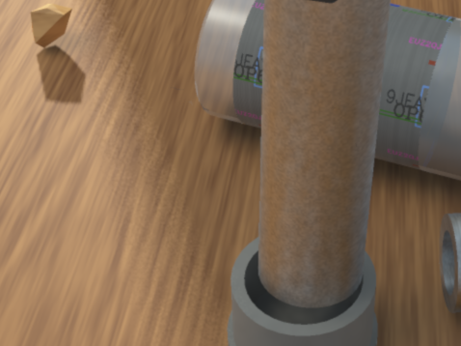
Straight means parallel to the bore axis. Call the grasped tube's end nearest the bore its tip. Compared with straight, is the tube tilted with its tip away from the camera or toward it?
It's tilted with its tip toward the camera.
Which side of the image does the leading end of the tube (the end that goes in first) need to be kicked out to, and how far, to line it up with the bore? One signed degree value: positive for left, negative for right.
-2°
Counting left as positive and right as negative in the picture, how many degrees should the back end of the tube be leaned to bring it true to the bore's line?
2°
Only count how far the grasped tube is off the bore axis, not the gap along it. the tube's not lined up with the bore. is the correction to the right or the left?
to the left
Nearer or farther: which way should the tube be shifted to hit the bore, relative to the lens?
Nearer
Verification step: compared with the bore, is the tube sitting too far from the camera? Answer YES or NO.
YES
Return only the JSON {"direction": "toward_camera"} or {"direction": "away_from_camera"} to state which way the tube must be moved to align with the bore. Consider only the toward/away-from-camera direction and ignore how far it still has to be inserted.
{"direction": "toward_camera"}
